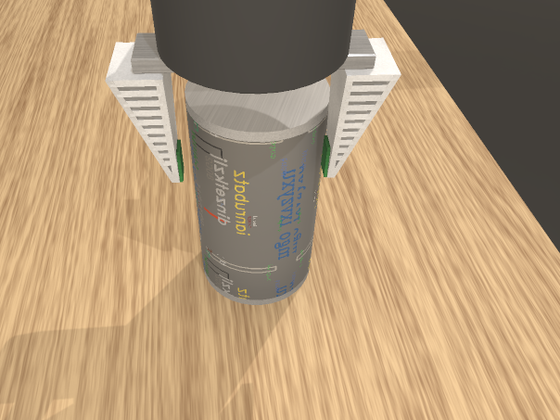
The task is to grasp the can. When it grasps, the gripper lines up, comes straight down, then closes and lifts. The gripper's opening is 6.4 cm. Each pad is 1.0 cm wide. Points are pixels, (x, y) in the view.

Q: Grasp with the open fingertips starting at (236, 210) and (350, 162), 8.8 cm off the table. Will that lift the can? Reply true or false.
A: false
